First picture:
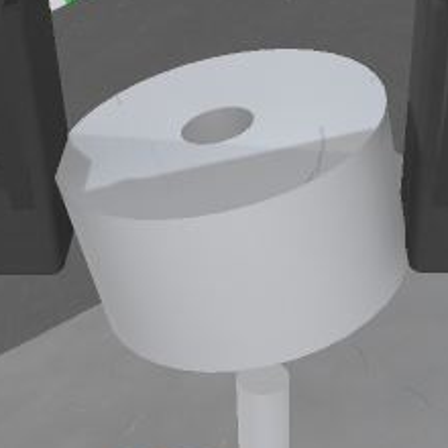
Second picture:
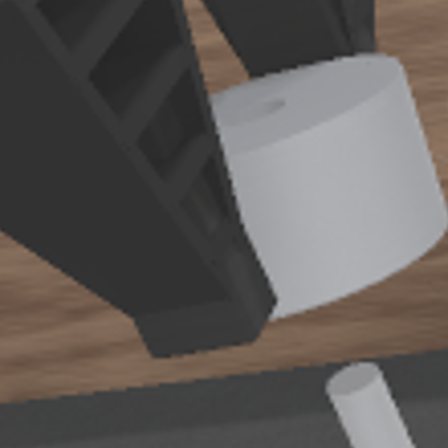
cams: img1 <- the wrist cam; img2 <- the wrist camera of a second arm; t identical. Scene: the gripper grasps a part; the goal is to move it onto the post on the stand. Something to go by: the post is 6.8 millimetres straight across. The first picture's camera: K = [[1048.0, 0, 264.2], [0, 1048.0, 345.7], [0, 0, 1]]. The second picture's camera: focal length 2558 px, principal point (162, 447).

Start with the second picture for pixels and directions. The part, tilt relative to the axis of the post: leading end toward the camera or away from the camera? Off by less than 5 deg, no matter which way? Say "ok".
Toward
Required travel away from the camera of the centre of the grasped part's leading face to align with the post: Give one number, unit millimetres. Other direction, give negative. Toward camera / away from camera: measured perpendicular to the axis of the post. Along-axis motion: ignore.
-1
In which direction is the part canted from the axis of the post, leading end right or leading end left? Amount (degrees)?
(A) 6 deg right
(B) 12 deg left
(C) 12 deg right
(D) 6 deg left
D
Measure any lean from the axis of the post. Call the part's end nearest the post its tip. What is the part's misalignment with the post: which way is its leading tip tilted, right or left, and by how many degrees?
Left, 6 degrees
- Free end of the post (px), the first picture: (262, 377)
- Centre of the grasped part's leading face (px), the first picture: (255, 272)
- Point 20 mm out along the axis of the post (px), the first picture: (260, 246)
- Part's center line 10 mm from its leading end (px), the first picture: (236, 200)
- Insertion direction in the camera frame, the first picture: [0.01, 0.78, 0.63]
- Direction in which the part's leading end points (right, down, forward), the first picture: [0.20, 0.76, 0.61]
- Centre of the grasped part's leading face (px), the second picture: (303, 265)
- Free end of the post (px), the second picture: (352, 379)
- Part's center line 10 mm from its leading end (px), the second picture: (277, 187)
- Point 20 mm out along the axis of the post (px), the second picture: (290, 242)
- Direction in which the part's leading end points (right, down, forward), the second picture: [0.32, 0.89, 0.32]
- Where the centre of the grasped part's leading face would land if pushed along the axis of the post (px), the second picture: (353, 375)
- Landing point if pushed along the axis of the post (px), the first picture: (257, 377)
